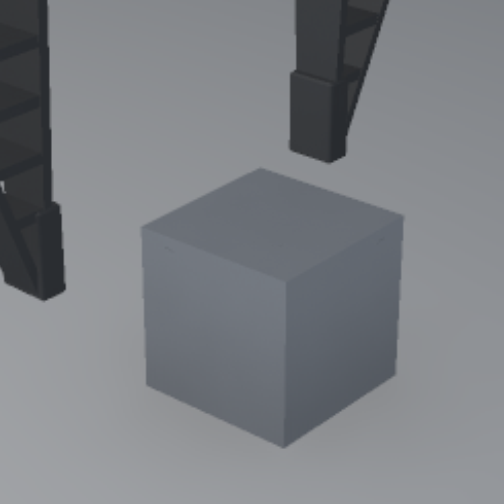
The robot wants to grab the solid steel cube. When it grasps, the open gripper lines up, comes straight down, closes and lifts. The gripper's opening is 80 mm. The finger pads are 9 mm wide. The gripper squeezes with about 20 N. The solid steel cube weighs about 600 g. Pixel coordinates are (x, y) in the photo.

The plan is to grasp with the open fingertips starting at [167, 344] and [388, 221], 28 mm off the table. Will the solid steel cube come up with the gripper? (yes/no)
yes
